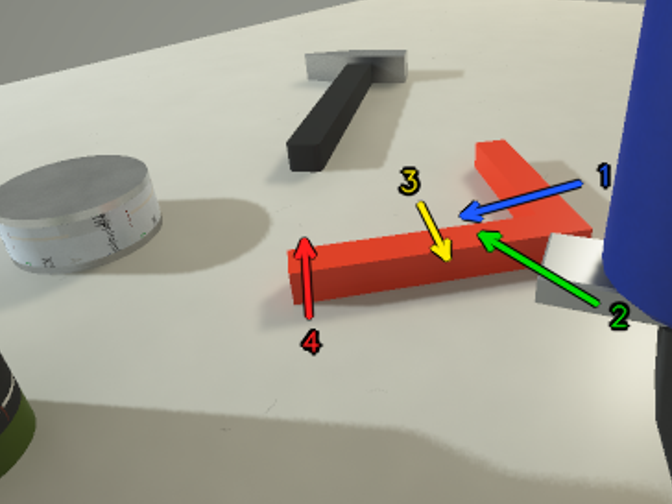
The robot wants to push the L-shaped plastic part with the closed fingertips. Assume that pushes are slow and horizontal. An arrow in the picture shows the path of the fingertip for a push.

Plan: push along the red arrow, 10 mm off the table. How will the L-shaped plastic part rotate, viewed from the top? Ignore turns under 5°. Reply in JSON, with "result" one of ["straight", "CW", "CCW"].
{"result": "CW"}
